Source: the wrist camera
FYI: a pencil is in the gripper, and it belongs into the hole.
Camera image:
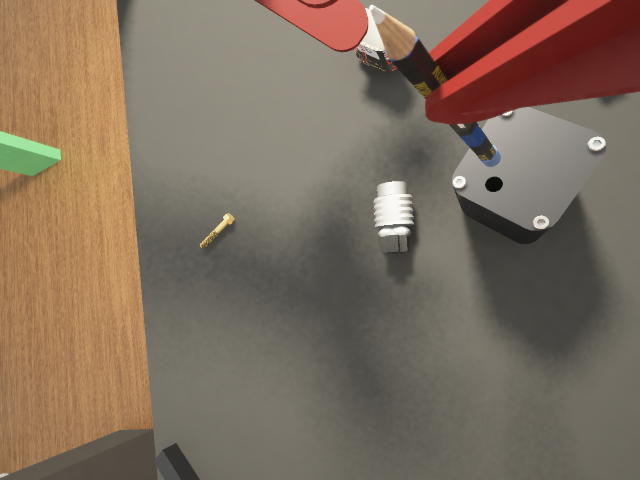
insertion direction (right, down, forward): [0.44, 0.09, 0.89]
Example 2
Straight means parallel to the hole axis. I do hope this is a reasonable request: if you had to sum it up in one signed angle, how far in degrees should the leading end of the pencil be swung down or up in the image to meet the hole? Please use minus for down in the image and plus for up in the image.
-3°
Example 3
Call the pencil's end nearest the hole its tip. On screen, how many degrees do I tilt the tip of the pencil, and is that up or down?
3°, down
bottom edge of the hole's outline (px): (494, 192)
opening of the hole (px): (493, 184)
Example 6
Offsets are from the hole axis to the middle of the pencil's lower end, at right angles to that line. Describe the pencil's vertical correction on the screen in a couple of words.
Move it down
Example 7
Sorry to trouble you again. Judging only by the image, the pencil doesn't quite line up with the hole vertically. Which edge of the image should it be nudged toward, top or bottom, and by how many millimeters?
Bottom, 5 mm
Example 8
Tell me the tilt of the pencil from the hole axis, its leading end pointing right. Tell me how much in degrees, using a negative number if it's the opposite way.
10
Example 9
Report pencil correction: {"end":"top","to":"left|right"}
{"end":"top","to":"right"}
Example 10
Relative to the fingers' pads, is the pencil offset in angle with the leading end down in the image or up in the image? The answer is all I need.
down
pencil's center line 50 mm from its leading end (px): (464, 125)
